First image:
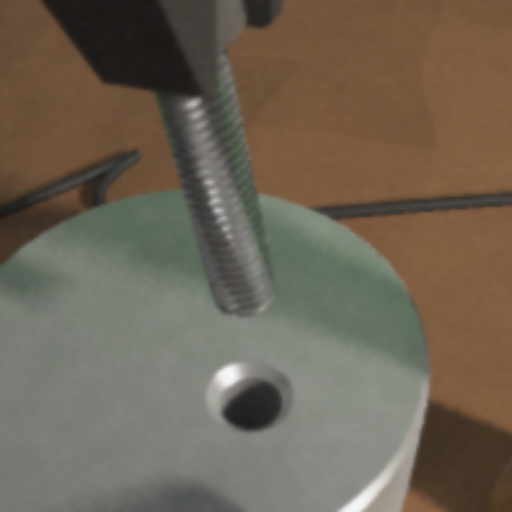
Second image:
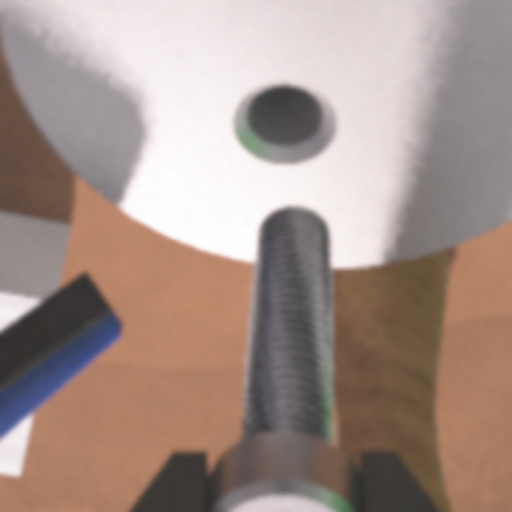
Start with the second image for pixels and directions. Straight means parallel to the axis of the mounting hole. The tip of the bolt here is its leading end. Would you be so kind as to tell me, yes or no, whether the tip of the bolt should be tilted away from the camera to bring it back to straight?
No

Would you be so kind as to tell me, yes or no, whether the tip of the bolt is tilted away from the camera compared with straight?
Yes

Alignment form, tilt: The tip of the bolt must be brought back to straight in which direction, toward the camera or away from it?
The tip must be brought back 7° toward the camera.

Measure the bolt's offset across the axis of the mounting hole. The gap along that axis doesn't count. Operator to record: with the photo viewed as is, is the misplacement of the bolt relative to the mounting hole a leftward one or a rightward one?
Rightward

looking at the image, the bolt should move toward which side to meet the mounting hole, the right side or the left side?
the left side

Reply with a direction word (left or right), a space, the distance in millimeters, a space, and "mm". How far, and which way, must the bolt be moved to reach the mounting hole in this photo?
left 1 mm
